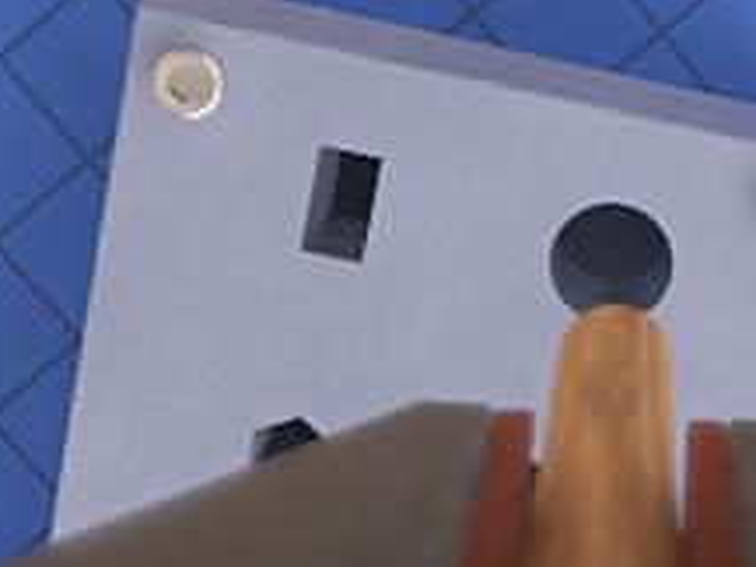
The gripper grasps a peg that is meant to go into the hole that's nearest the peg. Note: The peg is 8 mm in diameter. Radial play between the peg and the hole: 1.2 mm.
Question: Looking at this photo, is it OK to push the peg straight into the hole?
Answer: Yes. It's lined up and straight, so slide it straight in.
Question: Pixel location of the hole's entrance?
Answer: (611, 264)
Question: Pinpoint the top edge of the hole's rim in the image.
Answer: (611, 202)
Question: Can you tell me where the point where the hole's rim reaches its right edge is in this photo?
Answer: (673, 264)
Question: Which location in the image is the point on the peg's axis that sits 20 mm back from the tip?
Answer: (609, 438)
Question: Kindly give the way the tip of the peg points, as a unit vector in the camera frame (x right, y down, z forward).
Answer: [0.03, -0.24, 0.97]
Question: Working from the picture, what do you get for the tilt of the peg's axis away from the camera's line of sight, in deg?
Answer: 14
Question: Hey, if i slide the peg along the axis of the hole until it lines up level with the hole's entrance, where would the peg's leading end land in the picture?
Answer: (619, 268)
